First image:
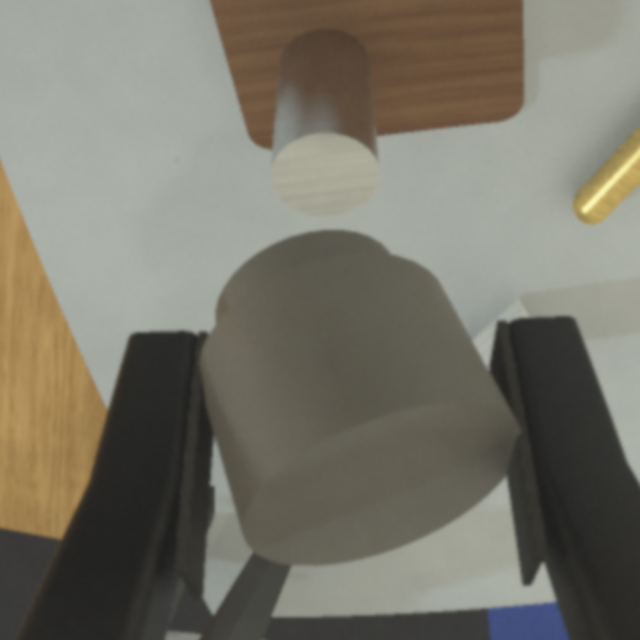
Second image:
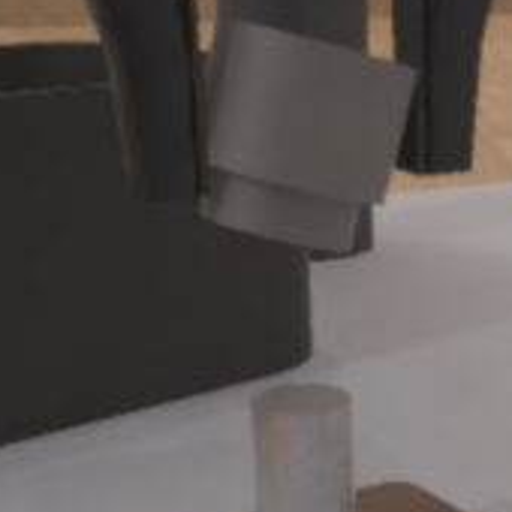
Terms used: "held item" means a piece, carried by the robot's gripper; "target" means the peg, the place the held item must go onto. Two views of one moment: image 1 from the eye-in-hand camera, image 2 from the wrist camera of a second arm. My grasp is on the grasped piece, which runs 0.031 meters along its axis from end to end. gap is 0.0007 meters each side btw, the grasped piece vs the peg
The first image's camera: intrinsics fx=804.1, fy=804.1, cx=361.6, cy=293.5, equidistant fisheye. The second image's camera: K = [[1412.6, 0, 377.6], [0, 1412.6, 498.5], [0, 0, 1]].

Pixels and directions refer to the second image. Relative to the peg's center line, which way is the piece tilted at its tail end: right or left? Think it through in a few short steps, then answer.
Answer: Leading end at (274, 232)
30 mm back along its center line: (316, 50)
If it were straight, that would be at (265, 44)
The difference has a component of 50.8 px right
At about 6.21 px/mm, that's 50.8 / 6.21 = 8.2 mm
Its tail end leans asin(8.2 / 30) = 16° that way, so its leading end points left
Final answer: Right
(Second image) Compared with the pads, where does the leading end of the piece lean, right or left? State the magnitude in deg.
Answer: Left, 17°
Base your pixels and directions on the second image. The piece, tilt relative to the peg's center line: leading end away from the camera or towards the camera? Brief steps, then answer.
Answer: If it were straight, the piece would be seen about 79° from end-on
It's seen about 85° from end-on
Its tail end leans 85 - 79 = 6° away from the camera, so its leading end points towards the camera
Final answer: Towards
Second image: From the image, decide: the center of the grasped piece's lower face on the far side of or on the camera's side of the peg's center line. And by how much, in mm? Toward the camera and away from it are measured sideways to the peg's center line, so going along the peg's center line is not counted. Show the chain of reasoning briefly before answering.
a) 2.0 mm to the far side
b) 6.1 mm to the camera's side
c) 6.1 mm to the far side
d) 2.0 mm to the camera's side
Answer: The second image: leading end at (274, 232), peg at (301, 398)
The first image: leading end at (307, 300), peg at (325, 176)
Let g be the gap along the axis, d the offset away from the second image's camera, and s the offset to the right in the second image
s ≈ -3.1 mm
In the second image it looks 28.0 mm out along the axis: 0.95 g + 0.31 d = 28.0
In the first image it looks 16.6 mm out along the axis: 0.65 g - 0.73 d + 0.22 s = 16.6
Solving: g = 28.8 mm, d = 2.0 mm
Final answer: a
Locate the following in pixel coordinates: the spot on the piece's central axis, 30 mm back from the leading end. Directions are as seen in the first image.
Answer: (383, 488)
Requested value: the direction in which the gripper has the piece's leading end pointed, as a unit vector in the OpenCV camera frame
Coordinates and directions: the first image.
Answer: [-0.33, -0.70, 0.63]
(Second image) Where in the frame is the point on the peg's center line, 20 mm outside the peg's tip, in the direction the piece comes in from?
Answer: (295, 286)
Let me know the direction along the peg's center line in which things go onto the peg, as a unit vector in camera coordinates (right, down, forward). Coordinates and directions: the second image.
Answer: [0.02, 0.93, 0.38]
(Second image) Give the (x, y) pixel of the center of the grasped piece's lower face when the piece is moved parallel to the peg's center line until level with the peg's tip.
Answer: (283, 396)
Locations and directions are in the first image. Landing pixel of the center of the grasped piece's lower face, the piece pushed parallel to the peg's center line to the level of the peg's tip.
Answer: (309, 164)
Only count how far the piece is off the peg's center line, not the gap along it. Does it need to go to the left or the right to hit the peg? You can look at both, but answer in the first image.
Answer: right
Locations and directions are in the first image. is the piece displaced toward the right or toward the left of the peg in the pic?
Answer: toward the left
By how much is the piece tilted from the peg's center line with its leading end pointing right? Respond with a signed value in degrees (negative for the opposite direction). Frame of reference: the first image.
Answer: -17
